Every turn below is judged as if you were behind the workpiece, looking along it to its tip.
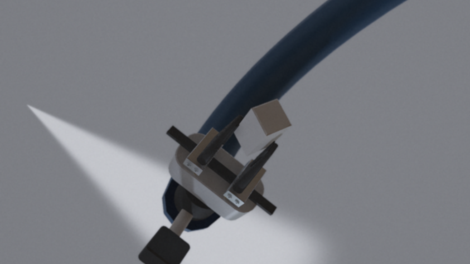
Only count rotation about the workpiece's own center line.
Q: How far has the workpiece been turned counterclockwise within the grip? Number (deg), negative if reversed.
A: 27
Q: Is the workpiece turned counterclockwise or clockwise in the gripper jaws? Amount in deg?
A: Counterclockwise, 27°
